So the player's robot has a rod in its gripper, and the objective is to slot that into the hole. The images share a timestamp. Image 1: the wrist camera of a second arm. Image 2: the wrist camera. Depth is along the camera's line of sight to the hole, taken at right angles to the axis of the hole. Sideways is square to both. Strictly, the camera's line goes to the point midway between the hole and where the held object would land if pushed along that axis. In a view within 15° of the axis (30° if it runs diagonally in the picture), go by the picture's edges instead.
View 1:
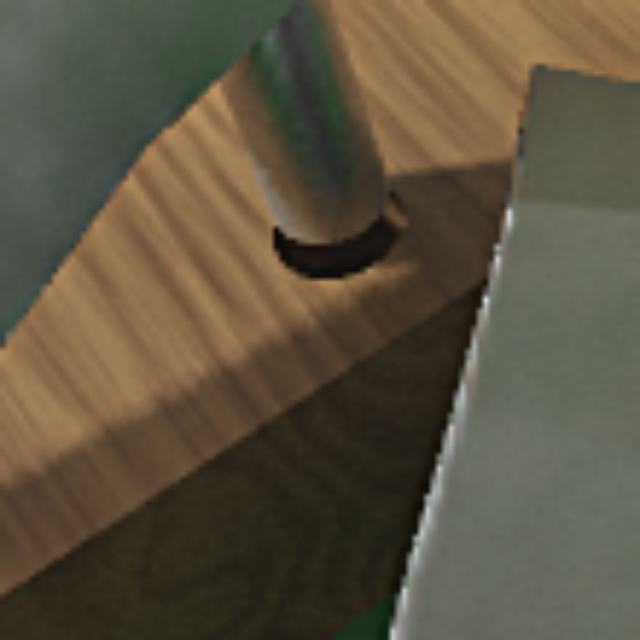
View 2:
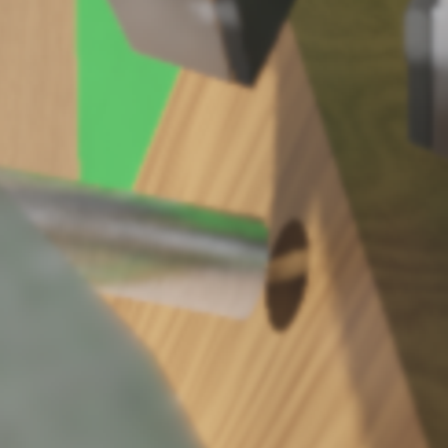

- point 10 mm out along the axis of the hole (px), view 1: (299, 132)
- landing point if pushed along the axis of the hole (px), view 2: (286, 273)
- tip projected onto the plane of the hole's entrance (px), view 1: (341, 224)
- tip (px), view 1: (330, 197)
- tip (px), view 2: (249, 266)
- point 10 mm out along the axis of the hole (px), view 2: (166, 253)
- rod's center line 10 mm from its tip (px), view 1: (294, 95)
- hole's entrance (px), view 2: (286, 275)
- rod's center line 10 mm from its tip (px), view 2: (128, 243)
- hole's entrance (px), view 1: (338, 227)
